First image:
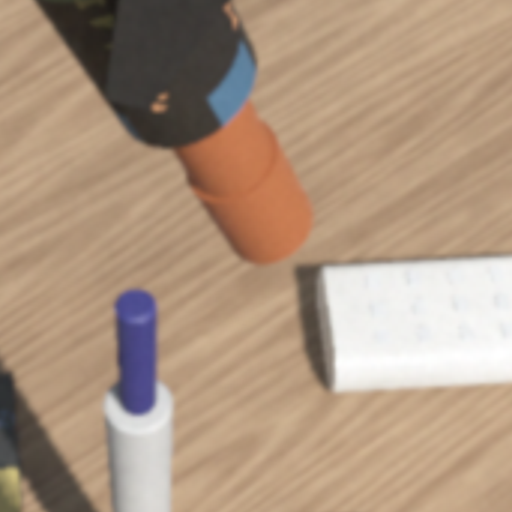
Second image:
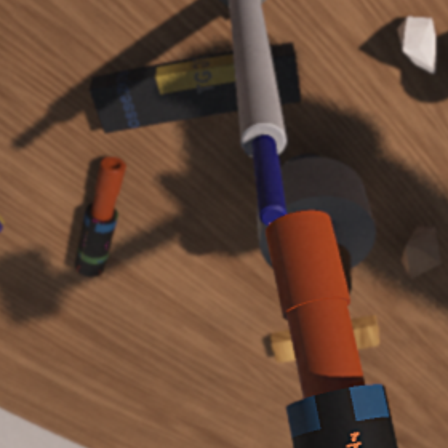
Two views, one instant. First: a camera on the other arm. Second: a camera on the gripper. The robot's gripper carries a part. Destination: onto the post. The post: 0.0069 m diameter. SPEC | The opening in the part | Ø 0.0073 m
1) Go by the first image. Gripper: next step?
Swing the part's tail end 22° right and 8° away from the camera, pivoting on its leading end. Shift the part 20 mm left and 2 mm away from the camera. Then push it straight on.
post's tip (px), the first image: (135, 303)
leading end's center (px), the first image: (270, 225)
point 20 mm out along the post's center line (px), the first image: (133, 224)
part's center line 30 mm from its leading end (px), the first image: (197, 103)
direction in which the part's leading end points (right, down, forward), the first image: [0.39, 0.29, 0.87]
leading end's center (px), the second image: (297, 224)
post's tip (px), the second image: (273, 217)
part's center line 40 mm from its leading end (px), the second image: (341, 428)
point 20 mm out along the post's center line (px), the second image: (280, 279)
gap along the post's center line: 24 mm
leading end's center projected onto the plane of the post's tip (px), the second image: (285, 151)
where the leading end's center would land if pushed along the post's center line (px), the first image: (258, 320)
